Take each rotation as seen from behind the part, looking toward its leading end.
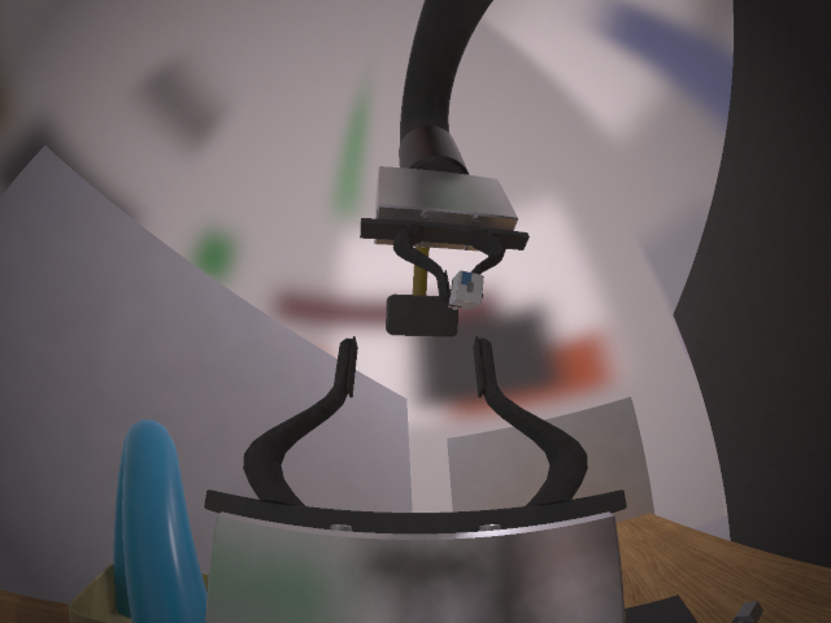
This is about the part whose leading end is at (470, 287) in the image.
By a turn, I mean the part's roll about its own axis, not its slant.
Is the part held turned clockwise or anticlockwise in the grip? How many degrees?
Anticlockwise, 8.5°
